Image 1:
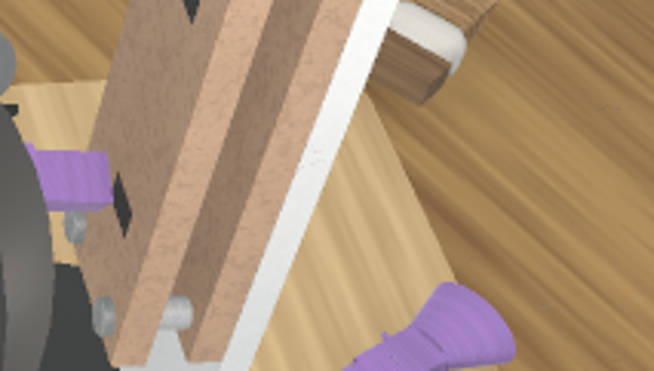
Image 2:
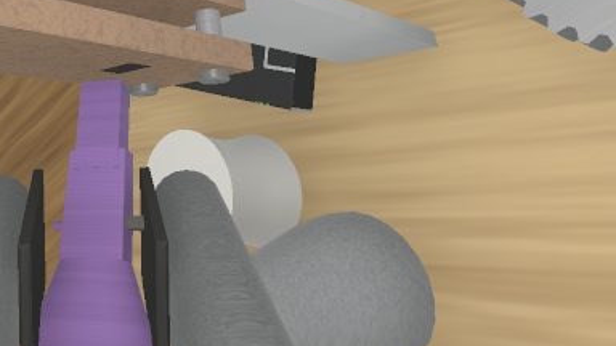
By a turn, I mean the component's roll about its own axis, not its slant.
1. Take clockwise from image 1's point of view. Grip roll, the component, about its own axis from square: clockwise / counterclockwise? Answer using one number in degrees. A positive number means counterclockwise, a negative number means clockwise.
23
